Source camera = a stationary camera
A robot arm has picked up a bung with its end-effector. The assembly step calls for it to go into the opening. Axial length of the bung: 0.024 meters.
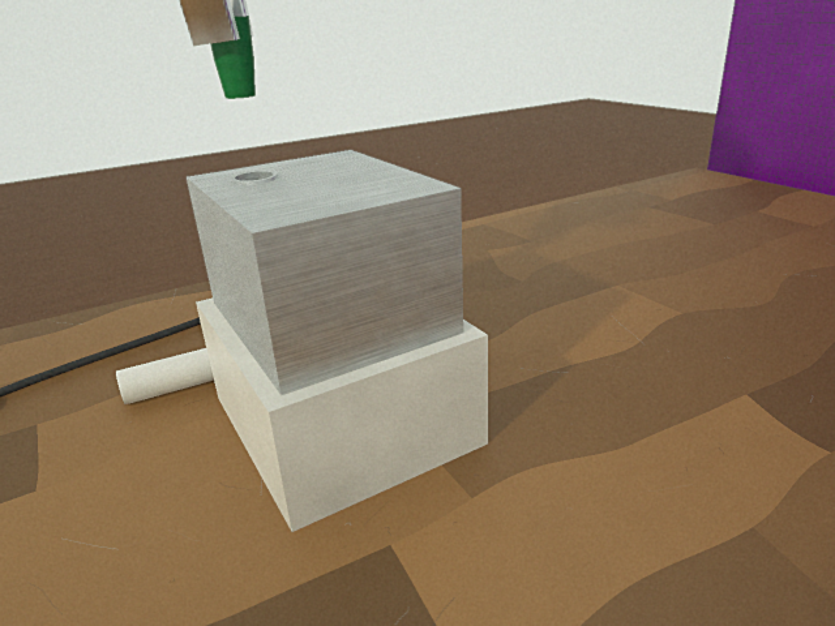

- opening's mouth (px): (254, 175)
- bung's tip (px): (240, 96)
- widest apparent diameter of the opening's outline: 38 px
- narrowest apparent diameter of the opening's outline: 8 px
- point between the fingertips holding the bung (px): (224, 41)
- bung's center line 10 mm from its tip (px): (235, 65)
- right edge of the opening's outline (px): (273, 173)
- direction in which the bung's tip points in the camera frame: [0.05, 0.90, 0.44]
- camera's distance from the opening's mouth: 23.2 cm
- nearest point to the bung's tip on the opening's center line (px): (240, 96)
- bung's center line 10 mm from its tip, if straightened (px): (235, 65)
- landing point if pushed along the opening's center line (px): (254, 175)
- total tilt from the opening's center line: 0°
